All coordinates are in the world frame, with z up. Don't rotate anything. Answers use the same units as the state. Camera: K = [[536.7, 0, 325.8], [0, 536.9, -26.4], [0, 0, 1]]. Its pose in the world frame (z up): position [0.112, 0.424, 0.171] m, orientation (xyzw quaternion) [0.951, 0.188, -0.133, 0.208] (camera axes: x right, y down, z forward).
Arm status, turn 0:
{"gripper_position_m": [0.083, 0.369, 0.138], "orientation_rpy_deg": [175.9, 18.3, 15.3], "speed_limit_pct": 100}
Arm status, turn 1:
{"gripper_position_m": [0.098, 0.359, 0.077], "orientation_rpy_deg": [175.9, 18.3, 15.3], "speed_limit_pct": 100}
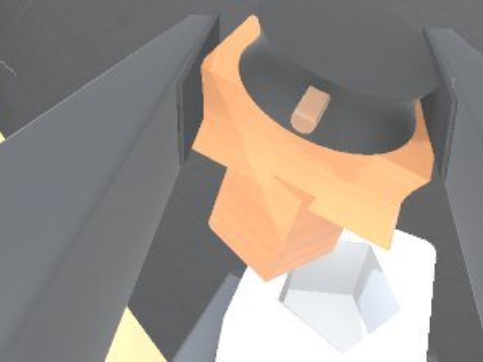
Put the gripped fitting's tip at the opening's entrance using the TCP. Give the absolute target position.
[0.117, 0.350, 0.074]

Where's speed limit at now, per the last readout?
100%

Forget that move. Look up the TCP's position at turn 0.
[0.083, 0.369, 0.138]
